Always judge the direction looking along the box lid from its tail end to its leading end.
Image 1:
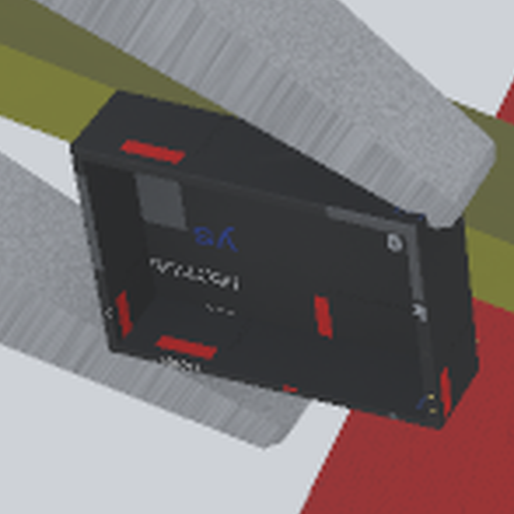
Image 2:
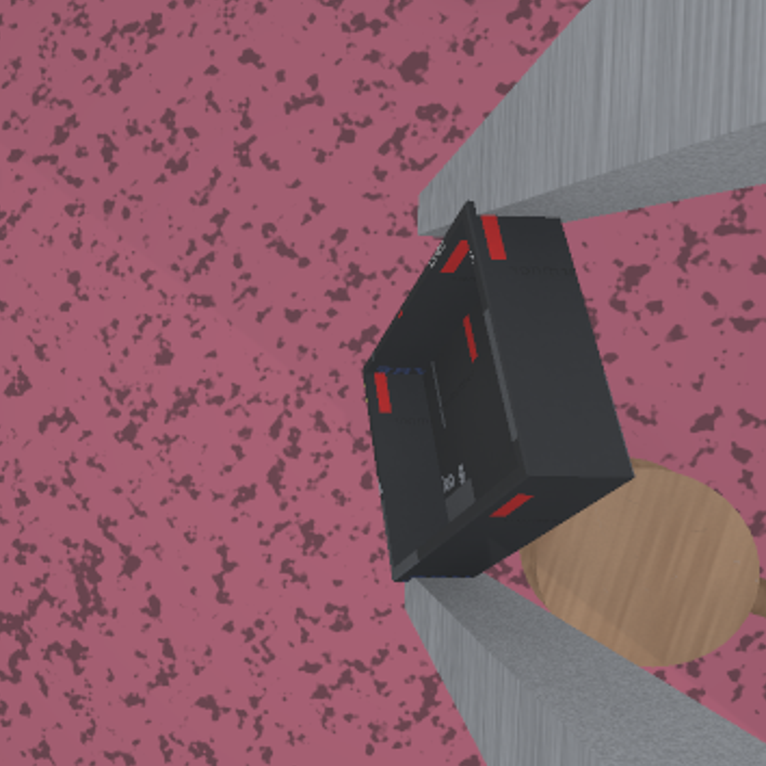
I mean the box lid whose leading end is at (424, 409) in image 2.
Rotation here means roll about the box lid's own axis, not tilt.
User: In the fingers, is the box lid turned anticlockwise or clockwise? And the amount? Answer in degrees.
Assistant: clockwise, 30°

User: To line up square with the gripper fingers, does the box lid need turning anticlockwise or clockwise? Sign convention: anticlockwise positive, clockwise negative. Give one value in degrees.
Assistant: +30

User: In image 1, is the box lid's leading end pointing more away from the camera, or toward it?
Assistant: toward
